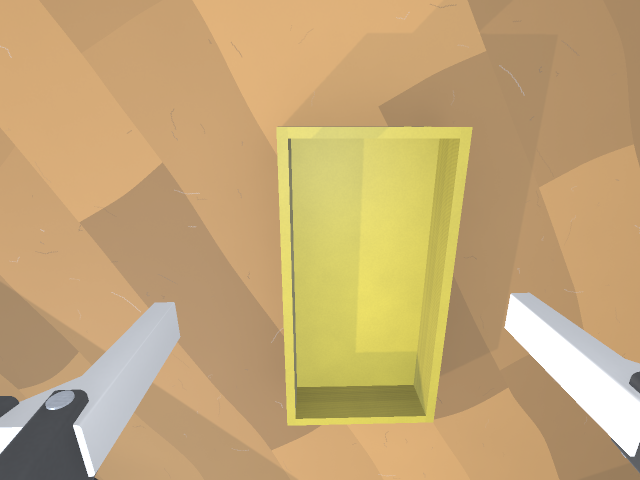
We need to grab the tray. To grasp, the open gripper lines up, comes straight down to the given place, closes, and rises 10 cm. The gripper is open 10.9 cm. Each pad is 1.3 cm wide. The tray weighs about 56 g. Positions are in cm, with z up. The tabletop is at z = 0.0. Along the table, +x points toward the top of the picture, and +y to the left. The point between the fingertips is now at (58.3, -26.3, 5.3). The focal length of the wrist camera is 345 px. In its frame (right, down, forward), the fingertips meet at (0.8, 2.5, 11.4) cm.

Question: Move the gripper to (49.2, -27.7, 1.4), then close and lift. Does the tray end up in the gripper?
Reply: No.

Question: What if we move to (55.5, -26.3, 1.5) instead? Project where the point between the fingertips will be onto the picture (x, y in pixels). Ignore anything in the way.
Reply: (335, 325)

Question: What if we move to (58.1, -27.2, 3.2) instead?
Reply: (361, 292)

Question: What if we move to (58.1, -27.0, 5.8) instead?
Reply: (366, 329)

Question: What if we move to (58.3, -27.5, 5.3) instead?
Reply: (379, 315)

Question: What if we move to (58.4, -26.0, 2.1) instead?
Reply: (330, 272)

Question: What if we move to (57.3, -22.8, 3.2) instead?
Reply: (249, 311)

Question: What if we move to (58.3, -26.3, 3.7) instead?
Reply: (340, 293)
